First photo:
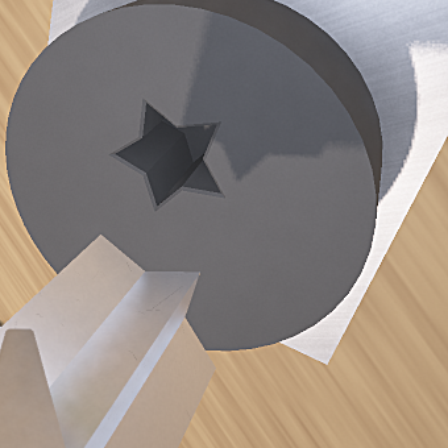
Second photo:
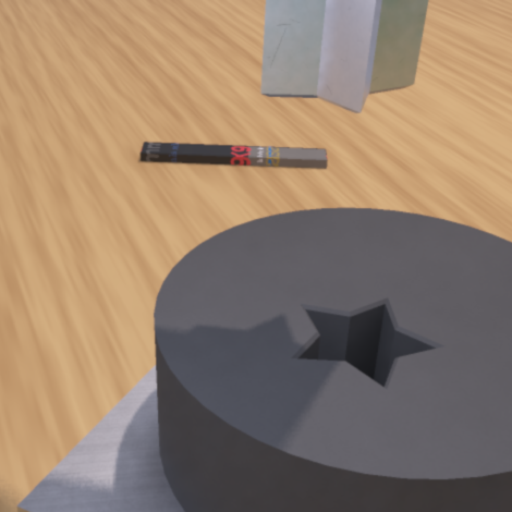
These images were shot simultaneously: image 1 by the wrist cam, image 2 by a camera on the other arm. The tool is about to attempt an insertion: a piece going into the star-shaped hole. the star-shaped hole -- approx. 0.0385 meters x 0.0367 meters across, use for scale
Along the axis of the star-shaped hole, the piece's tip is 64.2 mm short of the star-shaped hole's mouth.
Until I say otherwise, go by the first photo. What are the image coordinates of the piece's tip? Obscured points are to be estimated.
[141, 307]
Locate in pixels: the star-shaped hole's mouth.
[168, 158]
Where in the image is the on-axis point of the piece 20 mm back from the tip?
[102, 359]
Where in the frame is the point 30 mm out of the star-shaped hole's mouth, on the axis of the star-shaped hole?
[133, 195]
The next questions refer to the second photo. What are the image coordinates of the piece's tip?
[329, 84]
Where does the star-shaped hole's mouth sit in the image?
[361, 336]
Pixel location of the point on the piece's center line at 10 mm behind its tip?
[334, 42]
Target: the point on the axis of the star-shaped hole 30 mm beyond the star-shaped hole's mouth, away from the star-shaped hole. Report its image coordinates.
[375, 239]
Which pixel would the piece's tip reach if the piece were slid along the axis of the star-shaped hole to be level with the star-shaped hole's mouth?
[309, 307]
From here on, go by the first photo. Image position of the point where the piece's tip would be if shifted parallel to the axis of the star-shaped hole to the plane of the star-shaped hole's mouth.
[216, 193]
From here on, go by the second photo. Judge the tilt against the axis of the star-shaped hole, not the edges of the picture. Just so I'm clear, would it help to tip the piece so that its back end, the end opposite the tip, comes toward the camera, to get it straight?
No
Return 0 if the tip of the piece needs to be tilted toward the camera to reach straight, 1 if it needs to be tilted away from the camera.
0
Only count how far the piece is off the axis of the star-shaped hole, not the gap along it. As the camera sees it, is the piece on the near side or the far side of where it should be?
the far side
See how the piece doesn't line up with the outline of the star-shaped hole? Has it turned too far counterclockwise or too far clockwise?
counterclockwise
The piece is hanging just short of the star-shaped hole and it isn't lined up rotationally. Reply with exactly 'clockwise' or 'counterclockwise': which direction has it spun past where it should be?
counterclockwise
